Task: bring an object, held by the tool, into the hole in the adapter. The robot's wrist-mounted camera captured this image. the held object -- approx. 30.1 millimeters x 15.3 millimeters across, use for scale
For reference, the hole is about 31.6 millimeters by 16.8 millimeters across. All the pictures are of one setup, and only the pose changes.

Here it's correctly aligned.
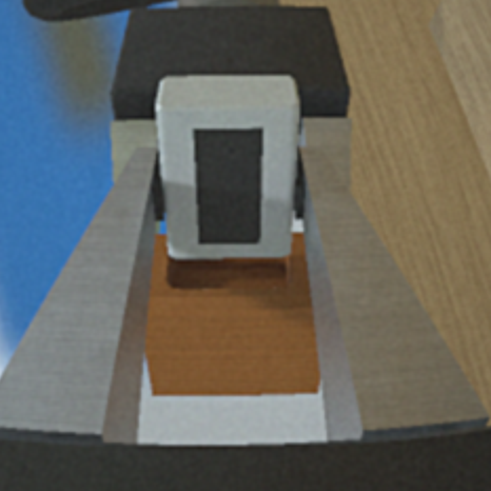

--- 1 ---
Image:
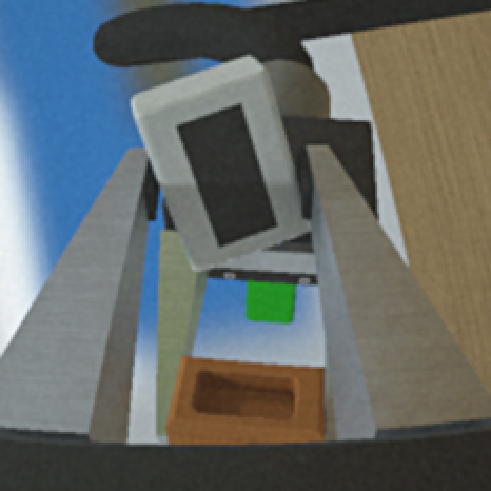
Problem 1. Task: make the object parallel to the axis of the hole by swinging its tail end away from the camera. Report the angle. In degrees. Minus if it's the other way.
-7

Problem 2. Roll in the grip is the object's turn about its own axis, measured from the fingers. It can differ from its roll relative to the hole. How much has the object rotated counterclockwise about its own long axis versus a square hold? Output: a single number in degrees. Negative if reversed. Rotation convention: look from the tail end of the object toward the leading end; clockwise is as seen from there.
12

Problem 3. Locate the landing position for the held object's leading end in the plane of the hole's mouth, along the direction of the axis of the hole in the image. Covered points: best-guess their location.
(245, 387)

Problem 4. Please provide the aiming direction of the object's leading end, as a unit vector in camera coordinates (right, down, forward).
[0.27, 0.87, 0.41]

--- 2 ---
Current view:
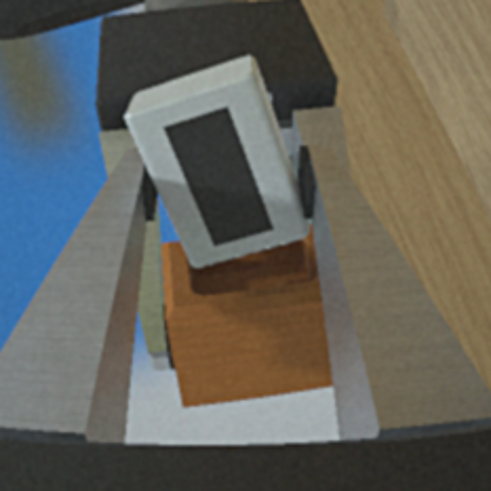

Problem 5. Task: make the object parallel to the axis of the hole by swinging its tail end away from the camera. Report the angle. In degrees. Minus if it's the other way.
-9

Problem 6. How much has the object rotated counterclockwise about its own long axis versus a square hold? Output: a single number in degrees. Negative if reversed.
-2

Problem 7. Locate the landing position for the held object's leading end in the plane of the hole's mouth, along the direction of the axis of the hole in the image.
(251, 264)

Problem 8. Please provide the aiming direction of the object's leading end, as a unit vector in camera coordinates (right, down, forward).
[0.33, 0.86, 0.39]

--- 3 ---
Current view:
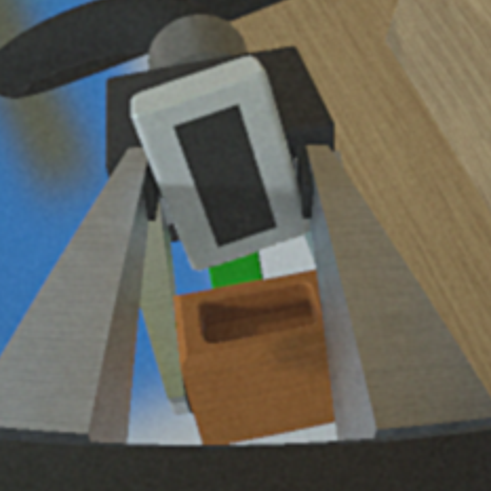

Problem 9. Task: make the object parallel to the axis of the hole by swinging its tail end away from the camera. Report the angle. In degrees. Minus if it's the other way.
-5

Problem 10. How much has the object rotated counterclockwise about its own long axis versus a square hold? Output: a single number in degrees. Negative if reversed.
9

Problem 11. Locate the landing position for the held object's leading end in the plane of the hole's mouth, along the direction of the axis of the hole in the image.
(258, 311)

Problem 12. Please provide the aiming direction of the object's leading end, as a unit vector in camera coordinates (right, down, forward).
[0.28, 0.87, 0.41]

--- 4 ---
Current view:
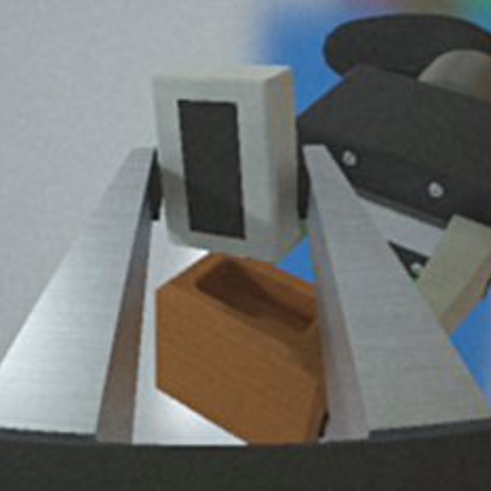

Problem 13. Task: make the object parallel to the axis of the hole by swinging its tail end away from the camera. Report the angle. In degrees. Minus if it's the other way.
-7

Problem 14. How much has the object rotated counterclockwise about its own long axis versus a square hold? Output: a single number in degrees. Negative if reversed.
-27

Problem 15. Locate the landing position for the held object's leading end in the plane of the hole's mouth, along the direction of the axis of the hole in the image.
(228, 284)

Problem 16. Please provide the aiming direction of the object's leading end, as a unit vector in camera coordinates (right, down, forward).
[0.06, 0.95, 0.32]

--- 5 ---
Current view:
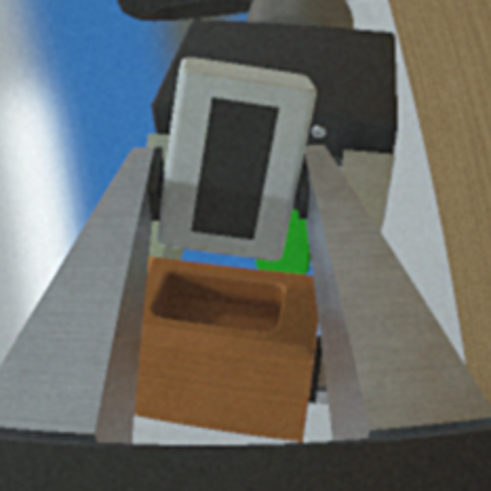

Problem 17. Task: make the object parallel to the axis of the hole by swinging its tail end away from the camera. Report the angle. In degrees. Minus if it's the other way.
-14

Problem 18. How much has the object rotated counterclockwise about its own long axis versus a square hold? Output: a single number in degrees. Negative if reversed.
1

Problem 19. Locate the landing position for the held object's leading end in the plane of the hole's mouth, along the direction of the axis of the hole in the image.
(220, 283)

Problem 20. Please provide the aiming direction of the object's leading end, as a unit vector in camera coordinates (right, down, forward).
[-0.16, 0.94, 0.31]

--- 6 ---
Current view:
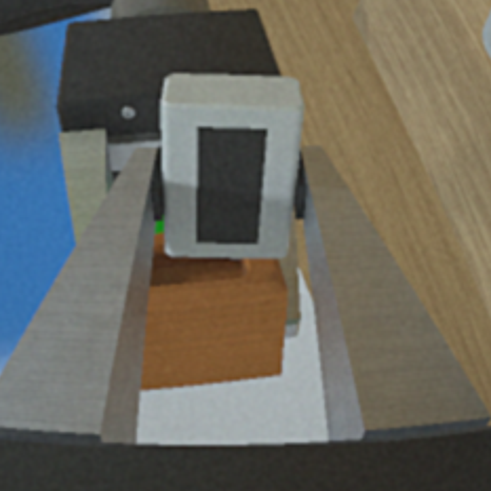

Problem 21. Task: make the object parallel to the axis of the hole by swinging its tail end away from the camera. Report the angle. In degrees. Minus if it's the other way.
0

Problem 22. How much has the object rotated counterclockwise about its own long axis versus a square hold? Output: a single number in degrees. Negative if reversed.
0

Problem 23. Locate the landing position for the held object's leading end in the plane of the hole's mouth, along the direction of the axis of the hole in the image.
(227, 280)

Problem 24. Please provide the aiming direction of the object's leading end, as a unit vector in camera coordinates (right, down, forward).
[-0.04, 0.84, 0.54]

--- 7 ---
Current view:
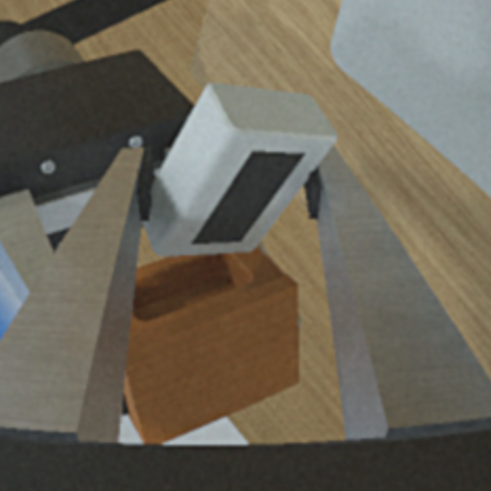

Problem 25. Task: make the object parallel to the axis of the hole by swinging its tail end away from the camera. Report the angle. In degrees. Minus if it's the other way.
18

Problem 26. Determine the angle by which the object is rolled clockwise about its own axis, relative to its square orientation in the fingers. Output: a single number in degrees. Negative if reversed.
-24

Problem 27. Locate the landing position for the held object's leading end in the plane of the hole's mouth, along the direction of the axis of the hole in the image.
(201, 266)

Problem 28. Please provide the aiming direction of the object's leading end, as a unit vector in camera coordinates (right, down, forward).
[-0.44, 0.69, 0.58]
